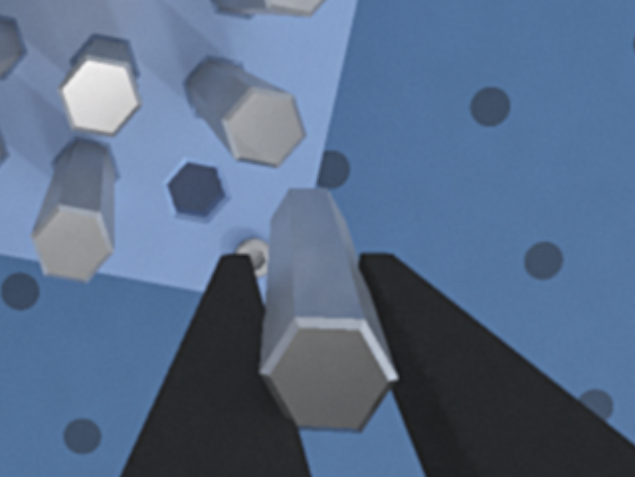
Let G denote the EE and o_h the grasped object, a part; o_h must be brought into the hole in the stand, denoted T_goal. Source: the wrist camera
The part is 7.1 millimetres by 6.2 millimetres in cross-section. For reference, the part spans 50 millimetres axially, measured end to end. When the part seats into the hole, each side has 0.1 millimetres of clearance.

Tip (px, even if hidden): (307, 218)
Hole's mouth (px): (196, 190)
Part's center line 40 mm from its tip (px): (321, 327)
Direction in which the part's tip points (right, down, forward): [0.16, -0.14, 0.98]
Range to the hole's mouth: 13.0 cm
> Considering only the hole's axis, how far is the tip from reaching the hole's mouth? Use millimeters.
Hard to tell from nearly end-on: about 17 to 31 mm. A look from the side would settle it.
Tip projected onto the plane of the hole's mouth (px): (270, 177)
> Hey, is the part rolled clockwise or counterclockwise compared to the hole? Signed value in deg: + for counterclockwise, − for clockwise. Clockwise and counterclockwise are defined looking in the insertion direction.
11
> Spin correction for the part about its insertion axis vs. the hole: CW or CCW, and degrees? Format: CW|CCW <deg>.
CW 11
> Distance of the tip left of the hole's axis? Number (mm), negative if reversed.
-9.0
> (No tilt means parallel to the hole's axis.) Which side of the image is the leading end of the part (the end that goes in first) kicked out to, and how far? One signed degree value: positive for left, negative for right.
-9°
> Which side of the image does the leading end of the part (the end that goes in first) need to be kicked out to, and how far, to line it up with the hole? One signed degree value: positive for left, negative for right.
9°
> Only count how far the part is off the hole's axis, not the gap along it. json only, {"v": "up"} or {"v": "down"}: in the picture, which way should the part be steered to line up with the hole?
{"v": "down"}
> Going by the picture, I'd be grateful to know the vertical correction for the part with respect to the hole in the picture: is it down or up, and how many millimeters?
Down, 1.6 mm
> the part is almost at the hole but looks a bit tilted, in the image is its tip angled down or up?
its tip is angled down.
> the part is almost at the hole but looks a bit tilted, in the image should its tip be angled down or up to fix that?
its tip should be angled up.
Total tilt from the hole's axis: 9°
